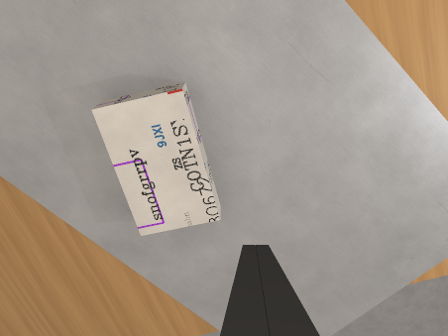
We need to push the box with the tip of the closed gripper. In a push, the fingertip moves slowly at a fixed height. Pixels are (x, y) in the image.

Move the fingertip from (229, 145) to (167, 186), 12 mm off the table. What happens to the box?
It slides, and turns clockwise by about 30° (seen from above).
